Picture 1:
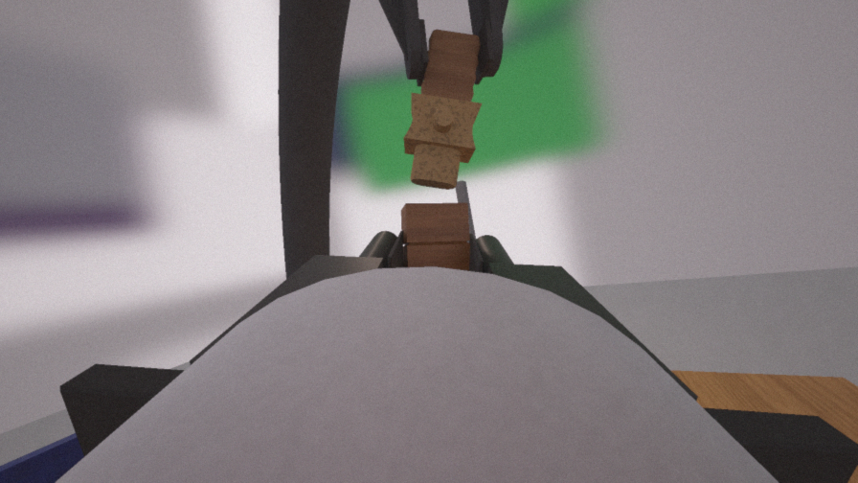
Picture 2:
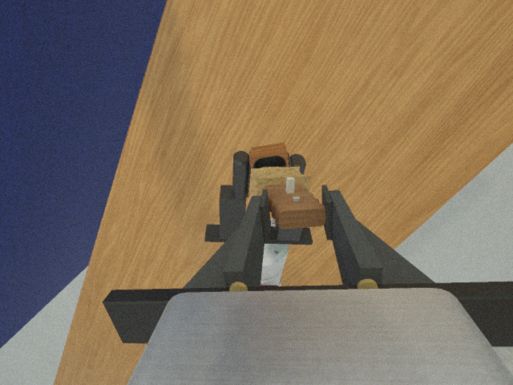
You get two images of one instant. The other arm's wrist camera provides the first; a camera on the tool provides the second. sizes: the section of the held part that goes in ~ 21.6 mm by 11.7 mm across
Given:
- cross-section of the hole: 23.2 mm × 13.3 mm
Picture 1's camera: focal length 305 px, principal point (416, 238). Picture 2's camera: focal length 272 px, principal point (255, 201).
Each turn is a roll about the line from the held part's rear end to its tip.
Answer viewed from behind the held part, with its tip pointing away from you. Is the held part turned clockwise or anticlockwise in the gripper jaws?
Clockwise
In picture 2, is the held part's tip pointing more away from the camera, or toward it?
Away
